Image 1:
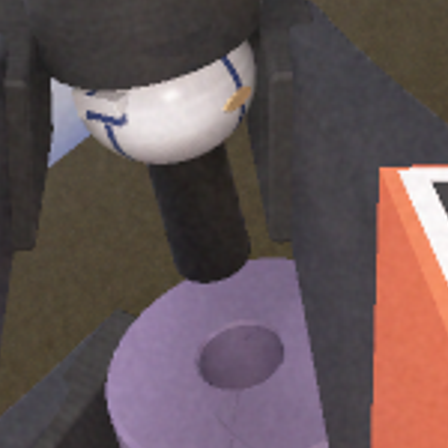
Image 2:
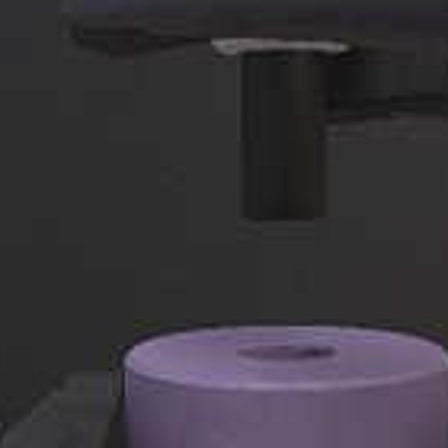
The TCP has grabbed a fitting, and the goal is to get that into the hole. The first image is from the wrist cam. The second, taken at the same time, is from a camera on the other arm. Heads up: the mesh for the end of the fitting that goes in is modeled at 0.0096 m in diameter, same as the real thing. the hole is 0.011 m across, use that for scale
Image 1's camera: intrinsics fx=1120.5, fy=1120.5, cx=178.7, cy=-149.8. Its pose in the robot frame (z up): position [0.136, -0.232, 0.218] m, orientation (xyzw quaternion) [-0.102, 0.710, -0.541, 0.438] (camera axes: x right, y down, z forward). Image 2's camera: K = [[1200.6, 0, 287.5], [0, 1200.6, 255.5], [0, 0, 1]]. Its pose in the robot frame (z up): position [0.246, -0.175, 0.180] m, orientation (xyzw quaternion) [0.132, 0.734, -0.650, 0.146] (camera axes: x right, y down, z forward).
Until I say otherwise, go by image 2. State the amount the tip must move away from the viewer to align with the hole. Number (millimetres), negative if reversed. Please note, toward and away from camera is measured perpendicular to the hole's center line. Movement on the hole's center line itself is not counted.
0.1
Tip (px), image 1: (213, 257)
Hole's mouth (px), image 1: (240, 353)
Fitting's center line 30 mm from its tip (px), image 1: (155, 42)
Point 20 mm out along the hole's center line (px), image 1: (205, 222)
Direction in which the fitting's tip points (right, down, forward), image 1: [0.23, 0.93, 0.29]
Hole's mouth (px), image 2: (283, 350)
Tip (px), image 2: (283, 218)
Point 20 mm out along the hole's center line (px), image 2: (283, 172)
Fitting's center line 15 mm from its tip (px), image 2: (282, 82)
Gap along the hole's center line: 14.9 mm
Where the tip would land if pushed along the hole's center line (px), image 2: (283, 350)
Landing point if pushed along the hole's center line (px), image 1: (239, 353)
